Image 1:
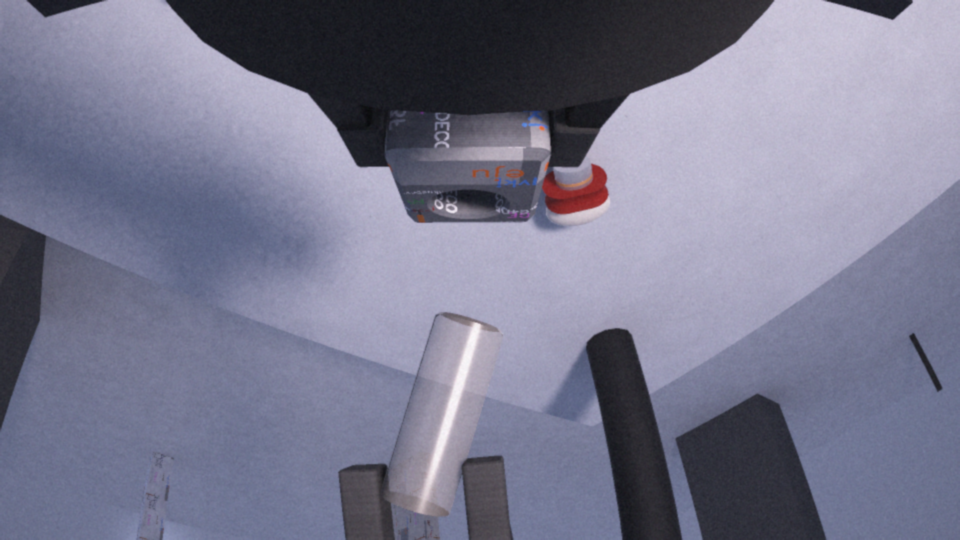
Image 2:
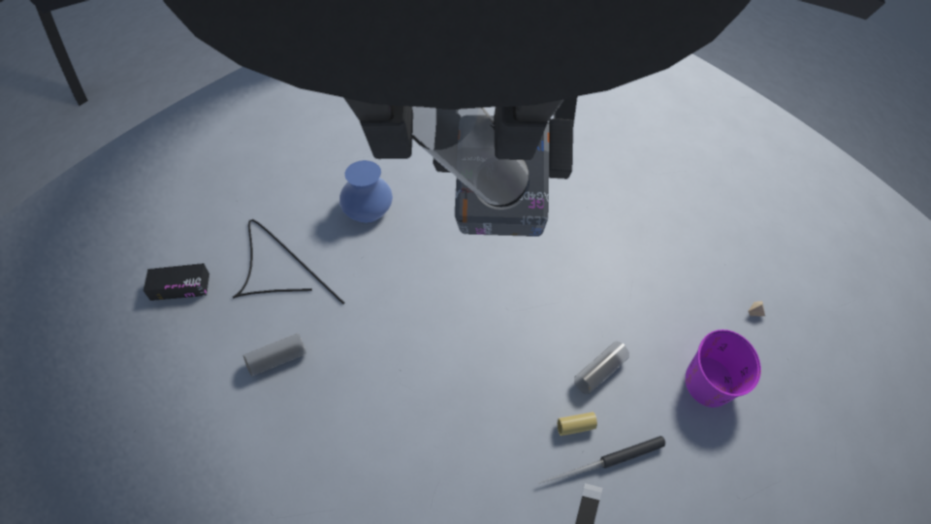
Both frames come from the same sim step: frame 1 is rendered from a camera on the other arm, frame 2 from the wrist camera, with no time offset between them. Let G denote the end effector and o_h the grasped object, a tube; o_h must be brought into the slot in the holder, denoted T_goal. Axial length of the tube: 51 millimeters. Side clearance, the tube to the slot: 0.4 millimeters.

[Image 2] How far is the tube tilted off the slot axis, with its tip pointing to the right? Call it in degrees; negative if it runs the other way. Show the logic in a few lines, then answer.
Tip at (501, 178)
50 mm back along its center line: (443, 116)
If it were straight, that would be at (500, 114)
The difference has a component of 58.1 px to the left
At about 4.04 px/mm, that's 58.1 / 4.04 = 14.4 mm
Its rear end leans asin(14.4 / 50) = 17° that way, so its tip points to the right
=> 17

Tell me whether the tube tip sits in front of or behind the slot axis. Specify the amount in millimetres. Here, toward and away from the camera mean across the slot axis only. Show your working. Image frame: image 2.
Image 2: tip at (501, 178), slot at (501, 182)
Image 1: tip at (470, 322), slot at (468, 205)
Let g be the gap along the axis, d the offset away from image 2's camera, and s the offset to the right in image 2
s ≈ 0.0 mm
In image 2 it looks 1.4 mm out along the axis: 0.31 g + 0.95 d = 1.4
In image 1 it looks 31.1 mm out along the axis: 0.94 g - 0.35 d - 0.02 s = 31.1
Solving: g = 30.0 mm, d = -8.3 mm
=> in front, 8.3 mm

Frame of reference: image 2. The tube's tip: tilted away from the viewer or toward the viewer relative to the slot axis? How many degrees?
toward, 1 degree
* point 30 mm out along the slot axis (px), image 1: (468, 317)
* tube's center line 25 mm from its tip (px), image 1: (442, 412)
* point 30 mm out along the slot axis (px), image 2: (501, 155)
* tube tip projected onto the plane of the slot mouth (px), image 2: (501, 202)
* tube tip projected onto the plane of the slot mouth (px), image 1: (470, 215)
